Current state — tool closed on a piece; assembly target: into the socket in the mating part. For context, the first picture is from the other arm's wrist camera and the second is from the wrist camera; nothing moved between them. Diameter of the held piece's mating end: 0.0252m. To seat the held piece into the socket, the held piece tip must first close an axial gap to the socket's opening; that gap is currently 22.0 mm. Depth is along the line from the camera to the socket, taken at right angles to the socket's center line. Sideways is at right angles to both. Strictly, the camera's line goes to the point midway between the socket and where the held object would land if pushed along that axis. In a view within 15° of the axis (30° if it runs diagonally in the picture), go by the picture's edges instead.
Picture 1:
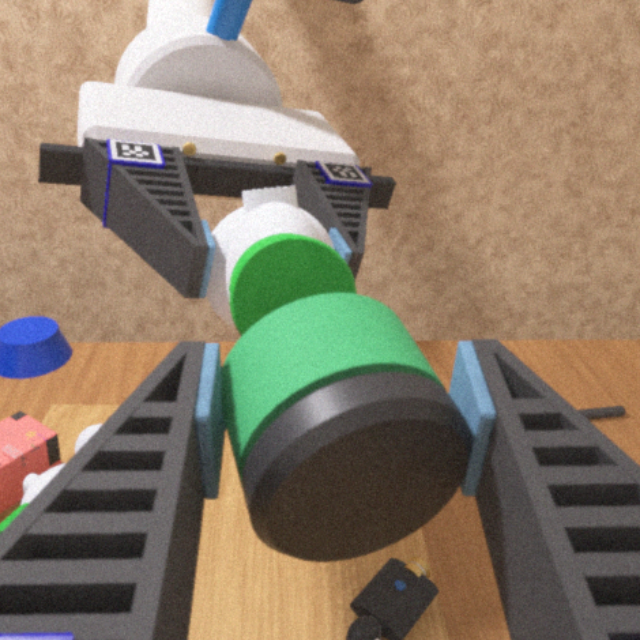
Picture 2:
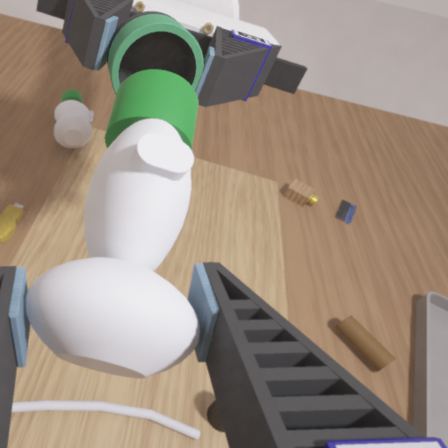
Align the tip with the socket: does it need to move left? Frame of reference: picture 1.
Yes
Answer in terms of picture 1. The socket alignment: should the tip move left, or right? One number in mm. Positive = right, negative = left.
-1.9
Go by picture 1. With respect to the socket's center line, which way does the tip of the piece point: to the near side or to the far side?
Near side
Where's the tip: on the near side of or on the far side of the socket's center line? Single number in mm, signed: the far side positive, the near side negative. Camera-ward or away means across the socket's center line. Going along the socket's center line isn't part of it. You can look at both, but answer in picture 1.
+3.4
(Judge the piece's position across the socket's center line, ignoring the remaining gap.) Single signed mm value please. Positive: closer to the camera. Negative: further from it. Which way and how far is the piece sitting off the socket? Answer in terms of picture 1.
-3.4
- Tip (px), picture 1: (294, 300)
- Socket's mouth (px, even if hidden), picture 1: (315, 371)
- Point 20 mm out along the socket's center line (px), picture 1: (282, 298)
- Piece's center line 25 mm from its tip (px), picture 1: (283, 285)
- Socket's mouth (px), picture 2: (157, 72)
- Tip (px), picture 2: (157, 99)
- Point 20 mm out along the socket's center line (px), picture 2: (167, 91)
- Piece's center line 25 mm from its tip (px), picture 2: (142, 166)
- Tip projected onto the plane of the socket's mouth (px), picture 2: (147, 78)
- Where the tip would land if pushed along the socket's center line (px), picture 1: (331, 379)
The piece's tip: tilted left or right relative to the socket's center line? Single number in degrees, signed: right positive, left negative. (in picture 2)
+27
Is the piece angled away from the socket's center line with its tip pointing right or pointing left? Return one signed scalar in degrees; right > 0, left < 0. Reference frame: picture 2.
+27
